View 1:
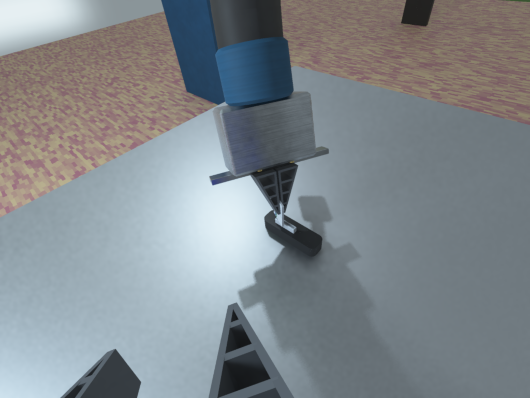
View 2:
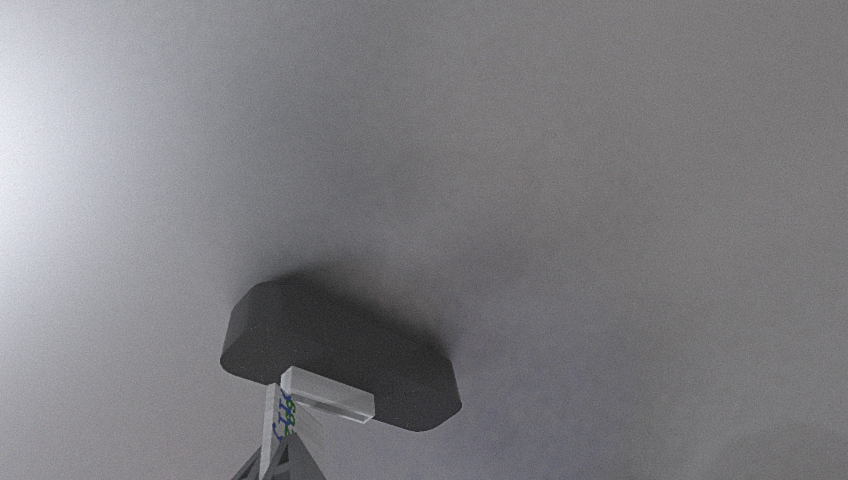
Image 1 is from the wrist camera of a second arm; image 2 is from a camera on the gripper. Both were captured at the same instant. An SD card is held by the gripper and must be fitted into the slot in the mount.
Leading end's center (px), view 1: (278, 219)
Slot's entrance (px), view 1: (285, 222)
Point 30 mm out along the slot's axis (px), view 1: (284, 204)
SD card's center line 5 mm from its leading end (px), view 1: (278, 216)
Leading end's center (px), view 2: (297, 406)
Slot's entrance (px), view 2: (329, 408)
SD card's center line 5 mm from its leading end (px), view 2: (296, 425)
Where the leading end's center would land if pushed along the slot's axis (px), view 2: (297, 402)
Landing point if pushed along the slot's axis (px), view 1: (278, 220)
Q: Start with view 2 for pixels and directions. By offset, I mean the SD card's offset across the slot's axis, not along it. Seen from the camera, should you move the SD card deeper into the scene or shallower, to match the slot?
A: Deeper
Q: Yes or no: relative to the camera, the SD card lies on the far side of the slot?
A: No
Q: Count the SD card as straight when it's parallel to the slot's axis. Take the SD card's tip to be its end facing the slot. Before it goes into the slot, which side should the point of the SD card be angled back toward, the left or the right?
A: It should be angled back toward the right.
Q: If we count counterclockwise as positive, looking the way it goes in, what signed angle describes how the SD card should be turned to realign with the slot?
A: 27°
